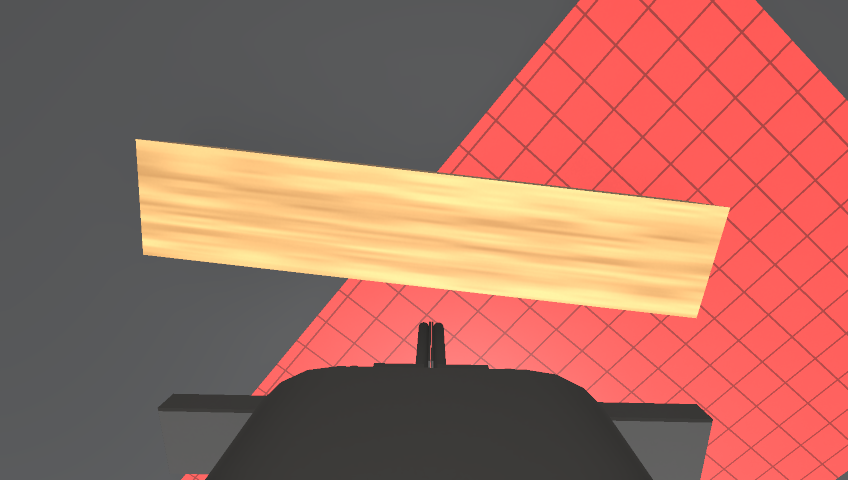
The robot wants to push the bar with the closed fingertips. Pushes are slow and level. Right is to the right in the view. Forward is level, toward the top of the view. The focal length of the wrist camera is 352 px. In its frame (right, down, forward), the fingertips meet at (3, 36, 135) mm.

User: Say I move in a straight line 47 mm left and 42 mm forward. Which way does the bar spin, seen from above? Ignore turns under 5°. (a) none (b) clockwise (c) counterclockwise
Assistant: b
